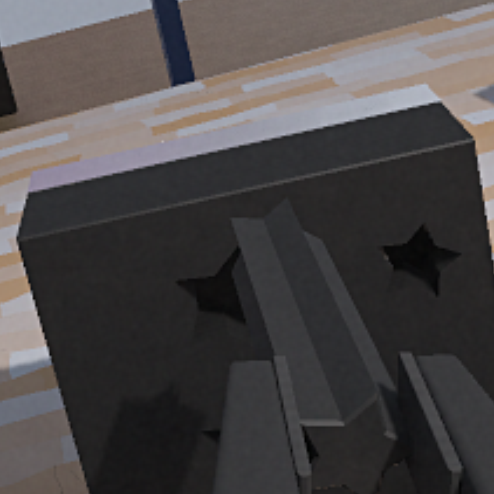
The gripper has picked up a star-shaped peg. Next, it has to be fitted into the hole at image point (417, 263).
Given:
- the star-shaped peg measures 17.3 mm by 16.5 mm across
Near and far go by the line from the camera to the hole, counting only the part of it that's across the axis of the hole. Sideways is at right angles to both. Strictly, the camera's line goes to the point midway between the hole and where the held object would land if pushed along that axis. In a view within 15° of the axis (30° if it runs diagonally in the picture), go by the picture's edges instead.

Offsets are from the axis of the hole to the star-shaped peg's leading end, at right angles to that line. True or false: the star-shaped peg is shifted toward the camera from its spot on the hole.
True

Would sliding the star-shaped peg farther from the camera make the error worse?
No

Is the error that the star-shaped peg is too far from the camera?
No

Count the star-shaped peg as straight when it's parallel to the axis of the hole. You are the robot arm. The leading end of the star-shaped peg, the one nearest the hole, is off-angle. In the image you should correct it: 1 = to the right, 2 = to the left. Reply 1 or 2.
1

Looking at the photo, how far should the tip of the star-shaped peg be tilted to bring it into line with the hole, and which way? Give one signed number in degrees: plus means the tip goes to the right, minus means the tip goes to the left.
2.1°

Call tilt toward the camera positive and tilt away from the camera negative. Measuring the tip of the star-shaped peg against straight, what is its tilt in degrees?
+2.3°

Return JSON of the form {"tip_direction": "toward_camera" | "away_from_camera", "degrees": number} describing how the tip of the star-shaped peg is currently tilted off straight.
{"tip_direction": "toward_camera", "degrees": 2.3}

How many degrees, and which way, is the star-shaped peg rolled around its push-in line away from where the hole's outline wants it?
10.8° clockwise.

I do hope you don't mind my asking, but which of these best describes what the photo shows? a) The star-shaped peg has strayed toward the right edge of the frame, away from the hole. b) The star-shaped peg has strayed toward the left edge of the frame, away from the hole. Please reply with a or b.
b

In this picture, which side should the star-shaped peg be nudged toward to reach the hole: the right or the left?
It should be nudged toward the right.

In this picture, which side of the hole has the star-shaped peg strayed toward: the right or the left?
It has strayed toward the left.
